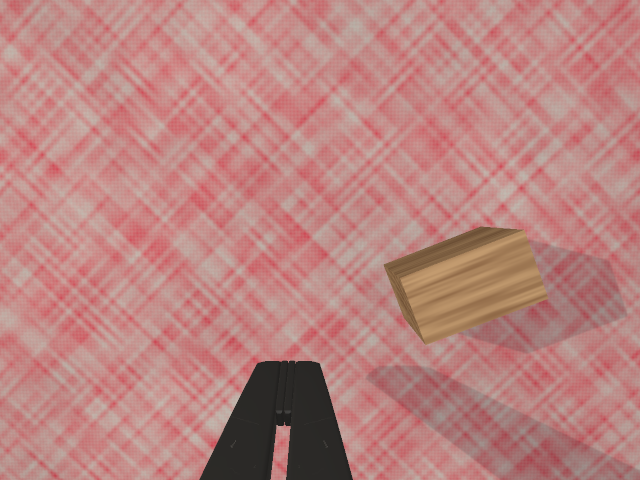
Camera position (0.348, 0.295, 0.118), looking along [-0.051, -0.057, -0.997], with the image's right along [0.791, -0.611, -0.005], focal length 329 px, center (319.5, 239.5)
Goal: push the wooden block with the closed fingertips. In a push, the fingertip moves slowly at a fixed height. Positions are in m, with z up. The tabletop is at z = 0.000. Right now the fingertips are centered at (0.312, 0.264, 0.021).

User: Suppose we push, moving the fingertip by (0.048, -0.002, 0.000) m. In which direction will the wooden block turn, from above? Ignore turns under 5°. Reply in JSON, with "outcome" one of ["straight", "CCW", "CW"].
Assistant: {"outcome": "CW"}

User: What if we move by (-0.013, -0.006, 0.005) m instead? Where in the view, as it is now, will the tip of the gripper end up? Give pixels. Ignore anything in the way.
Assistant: (264, 417)

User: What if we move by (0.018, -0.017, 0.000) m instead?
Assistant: (368, 375)

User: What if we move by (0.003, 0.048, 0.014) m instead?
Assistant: (176, 238)
